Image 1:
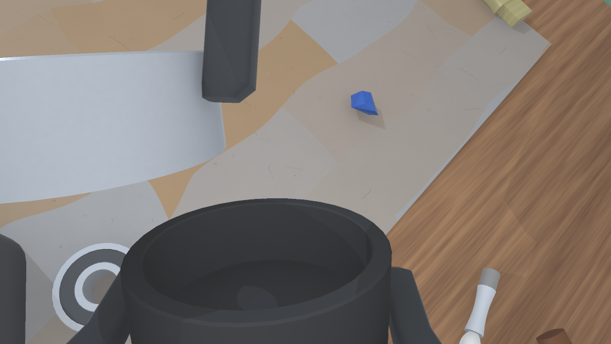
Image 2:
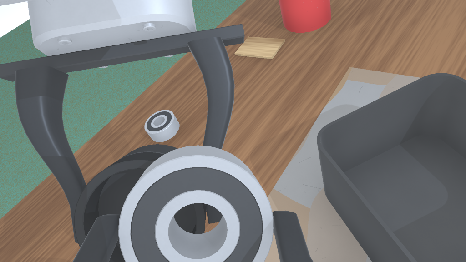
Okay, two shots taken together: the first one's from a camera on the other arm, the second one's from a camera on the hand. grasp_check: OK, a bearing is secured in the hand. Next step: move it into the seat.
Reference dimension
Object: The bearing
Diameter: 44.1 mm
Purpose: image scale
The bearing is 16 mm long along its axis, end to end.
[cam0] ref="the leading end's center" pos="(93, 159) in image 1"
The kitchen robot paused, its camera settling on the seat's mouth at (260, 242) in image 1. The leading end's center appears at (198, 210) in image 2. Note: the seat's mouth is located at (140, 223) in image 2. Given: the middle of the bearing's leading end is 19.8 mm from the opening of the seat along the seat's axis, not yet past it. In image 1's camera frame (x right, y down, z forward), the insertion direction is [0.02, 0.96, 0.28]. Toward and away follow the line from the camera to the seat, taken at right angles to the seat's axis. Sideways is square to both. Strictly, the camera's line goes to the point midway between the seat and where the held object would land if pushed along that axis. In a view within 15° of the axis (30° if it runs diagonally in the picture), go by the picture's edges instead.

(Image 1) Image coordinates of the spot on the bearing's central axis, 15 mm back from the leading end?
(73, 67)
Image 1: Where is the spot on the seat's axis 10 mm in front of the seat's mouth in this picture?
(257, 194)
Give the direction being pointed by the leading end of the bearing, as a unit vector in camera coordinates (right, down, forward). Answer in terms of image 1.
[0.07, 0.96, 0.26]
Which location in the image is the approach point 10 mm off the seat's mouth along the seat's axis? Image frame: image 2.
(133, 234)
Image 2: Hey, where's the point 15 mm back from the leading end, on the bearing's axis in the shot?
(198, 229)
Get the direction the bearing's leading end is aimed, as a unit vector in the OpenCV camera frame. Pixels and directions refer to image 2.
[-0.10, -0.12, 0.99]
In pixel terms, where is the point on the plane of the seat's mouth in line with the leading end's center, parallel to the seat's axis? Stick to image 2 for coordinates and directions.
(201, 192)
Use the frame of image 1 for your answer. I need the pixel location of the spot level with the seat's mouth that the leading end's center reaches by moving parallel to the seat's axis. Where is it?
(111, 265)
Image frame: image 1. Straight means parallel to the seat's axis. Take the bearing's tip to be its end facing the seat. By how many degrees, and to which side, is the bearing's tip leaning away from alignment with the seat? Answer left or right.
2 degrees, right
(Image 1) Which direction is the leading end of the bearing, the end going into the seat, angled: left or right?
right
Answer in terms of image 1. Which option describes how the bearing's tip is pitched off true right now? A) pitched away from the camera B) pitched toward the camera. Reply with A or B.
B
